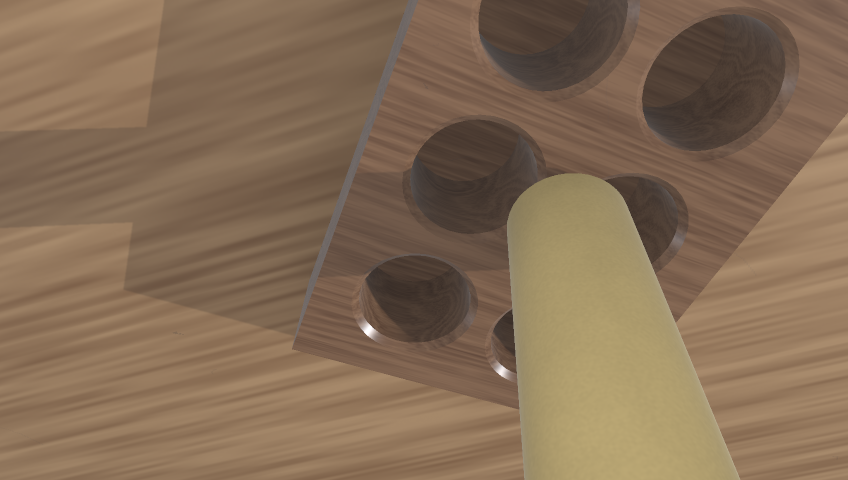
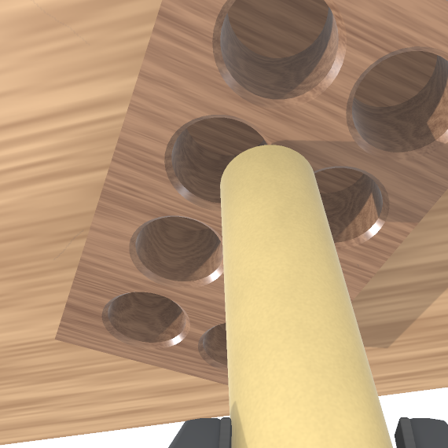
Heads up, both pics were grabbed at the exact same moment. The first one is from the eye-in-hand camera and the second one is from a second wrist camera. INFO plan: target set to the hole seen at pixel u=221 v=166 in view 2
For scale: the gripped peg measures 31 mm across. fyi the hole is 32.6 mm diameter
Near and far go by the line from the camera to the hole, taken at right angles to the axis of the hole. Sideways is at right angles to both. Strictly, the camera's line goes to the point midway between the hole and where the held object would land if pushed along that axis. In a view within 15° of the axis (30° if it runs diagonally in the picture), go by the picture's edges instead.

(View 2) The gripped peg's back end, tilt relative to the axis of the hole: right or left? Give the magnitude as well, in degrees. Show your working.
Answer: Leading end at (267, 183)
50 mm back along its center line: (285, 293)
If it were straight, that would be at (267, 295)
The difference has a component of 17.9 px right
At about 3.9 px/mm, that's 17.9 / 3.9 = 4.6 mm
Its back end leans asin(4.6 / 50) = 5° that way, so its leading end points left
Answer: 5° right
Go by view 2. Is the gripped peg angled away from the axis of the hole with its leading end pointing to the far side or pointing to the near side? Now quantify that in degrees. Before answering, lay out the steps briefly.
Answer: If it were straight, the gripped peg would be seen about 35° from end-on
It's seen about 34° from end-on
Its back end leans 35 - 34 = 1° to the near side, so its leading end points to the far side
Answer: 1° to the far side
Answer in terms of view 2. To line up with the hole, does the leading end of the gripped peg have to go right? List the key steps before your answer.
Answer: Leading end at (267, 183), hole at (221, 166)
Gap along the axis ≈ 1.4 mm
Pushed straight in, it lands at (267, 181)
Its miss has a component of 46.6 px right
Scale that way ≈ 3.08 px/mm
Offset = 46.6 / 3.08 = 15.1 mm
Answer: No
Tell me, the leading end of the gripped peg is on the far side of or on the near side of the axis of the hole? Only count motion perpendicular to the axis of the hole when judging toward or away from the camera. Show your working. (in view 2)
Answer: View 2: leading end at (267, 183), hole at (221, 166)
View 1: leading end at (566, 222), hole at (618, 234)
Let g be the gap along the axis, d the offset away from view 2's camera, and s the offset to the right in view 2
s ≈ 15.1 mm
In view 2 it looks 3.4 mm out along the axis: 0.55 g + 0.83 d - 0.07 s = 3.4
In view 1 it looks -8.8 mm out along the axis: 0.6 g - 0.66 d - 0.44 s = -8.8
Solving: g = 1.3 mm, d = 4.5 mm
Answer: Far side
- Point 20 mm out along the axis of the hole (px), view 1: (643, 279)
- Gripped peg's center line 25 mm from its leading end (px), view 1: (579, 281)
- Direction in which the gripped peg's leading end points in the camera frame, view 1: [0.08, -0.55, 0.83]
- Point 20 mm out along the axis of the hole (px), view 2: (217, 203)
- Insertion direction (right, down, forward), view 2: [0.00, -0.67, 0.75]
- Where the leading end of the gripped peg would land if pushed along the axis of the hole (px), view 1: (565, 219)
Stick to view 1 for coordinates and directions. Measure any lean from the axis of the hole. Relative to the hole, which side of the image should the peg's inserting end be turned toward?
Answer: Left
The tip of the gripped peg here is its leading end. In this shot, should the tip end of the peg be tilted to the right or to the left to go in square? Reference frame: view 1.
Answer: It should be tilted to the left.
